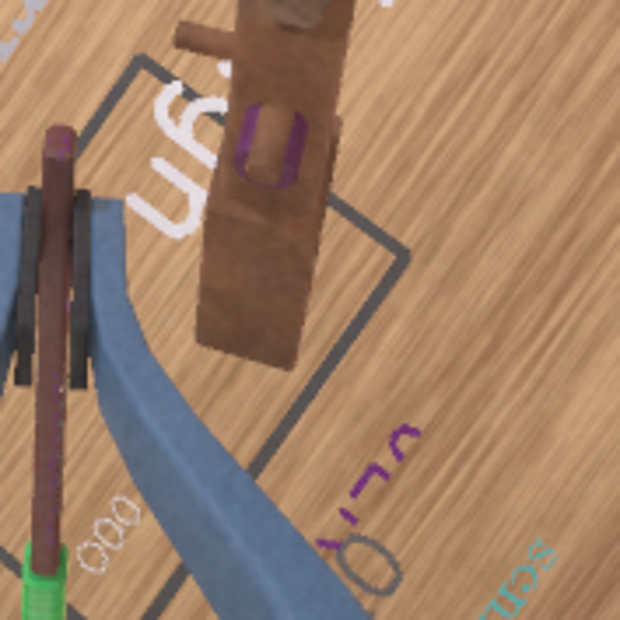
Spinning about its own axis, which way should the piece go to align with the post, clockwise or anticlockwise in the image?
It should go anticlockwise.
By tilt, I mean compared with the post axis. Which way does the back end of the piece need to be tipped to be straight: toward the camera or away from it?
The back end needs to be tipped away from the camera.
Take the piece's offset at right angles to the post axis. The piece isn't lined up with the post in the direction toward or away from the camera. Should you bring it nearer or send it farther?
Farther
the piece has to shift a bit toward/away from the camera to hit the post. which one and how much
away, 26.1 mm
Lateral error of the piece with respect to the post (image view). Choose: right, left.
Right
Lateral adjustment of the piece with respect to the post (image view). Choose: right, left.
Left
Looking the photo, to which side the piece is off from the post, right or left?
Right
